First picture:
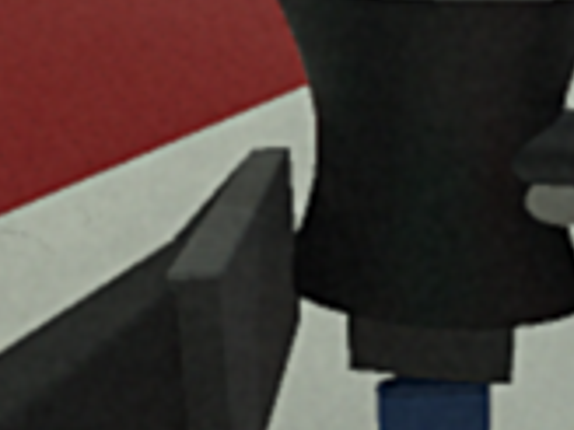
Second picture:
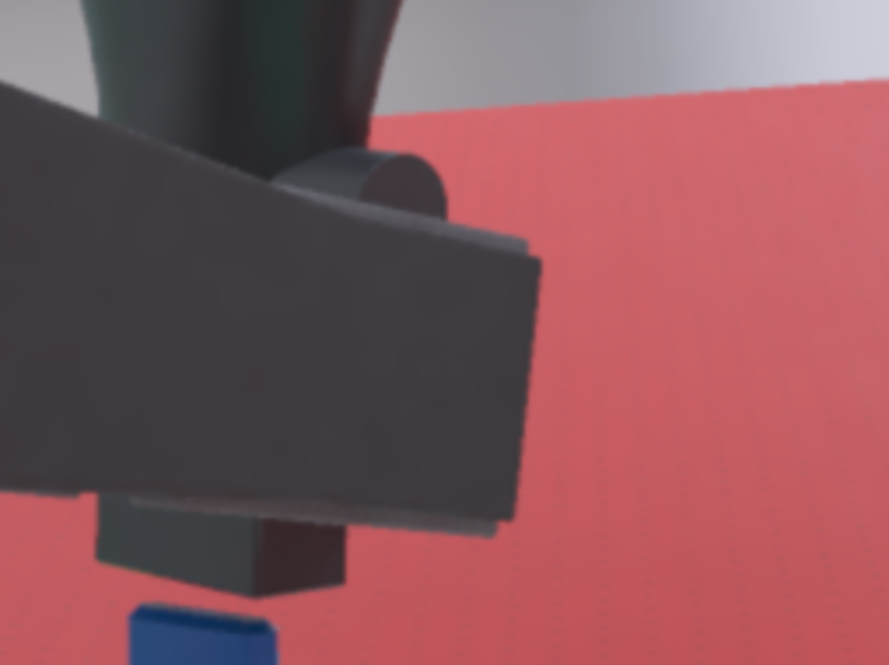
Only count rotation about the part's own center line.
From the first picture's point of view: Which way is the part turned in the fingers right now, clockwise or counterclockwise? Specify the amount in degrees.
Clockwise, 9°
